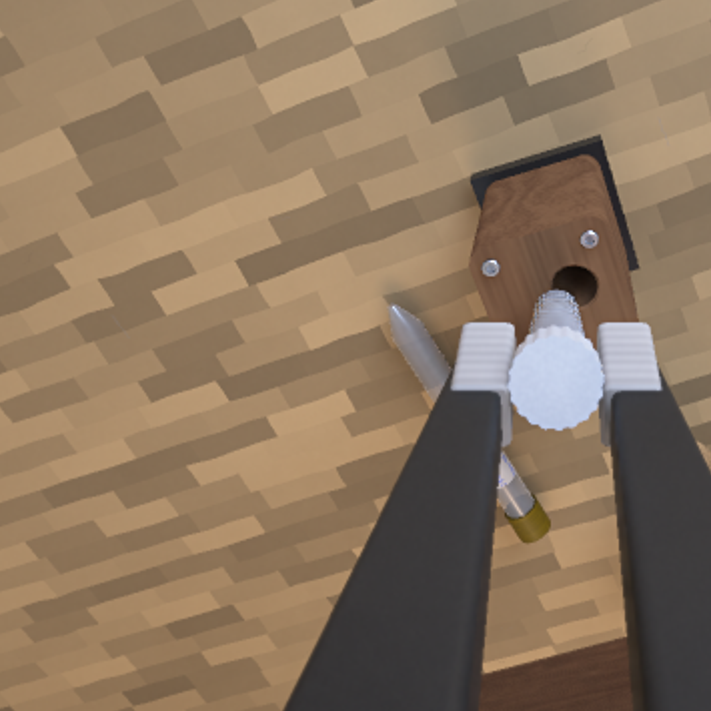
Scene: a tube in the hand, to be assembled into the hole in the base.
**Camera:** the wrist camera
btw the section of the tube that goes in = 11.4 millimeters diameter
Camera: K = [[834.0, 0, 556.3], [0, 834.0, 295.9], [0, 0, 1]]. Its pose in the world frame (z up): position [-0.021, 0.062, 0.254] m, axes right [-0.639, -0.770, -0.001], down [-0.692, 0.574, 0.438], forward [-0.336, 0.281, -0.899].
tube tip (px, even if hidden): (556, 311)
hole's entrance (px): (574, 288)
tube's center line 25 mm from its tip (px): (556, 324)
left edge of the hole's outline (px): (551, 288)
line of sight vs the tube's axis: 6.6°
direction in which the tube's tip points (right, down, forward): [0.00, -0.10, 1.00]
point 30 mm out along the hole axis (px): (576, 345)
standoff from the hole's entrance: 3.5 mm
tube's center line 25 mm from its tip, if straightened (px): (556, 361)
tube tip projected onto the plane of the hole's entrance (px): (556, 305)
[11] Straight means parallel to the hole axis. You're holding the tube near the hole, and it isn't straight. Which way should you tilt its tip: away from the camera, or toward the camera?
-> toward
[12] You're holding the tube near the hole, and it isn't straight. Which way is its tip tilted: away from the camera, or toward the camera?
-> away
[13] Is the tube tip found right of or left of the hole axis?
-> left
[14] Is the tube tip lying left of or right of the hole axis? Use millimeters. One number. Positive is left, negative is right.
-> 4.7
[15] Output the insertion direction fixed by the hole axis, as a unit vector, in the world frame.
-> [0.00, 0.00, -1.00]
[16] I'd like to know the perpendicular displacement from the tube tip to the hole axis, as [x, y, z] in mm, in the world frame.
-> [0.9, -6.7, 0.0]
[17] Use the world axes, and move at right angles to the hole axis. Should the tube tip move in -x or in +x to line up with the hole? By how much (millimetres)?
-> 0.9 mm +x
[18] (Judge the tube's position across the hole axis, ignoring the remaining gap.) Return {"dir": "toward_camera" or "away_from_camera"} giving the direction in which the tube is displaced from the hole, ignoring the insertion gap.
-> {"dir": "away_from_camera"}
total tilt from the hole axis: 20.4°
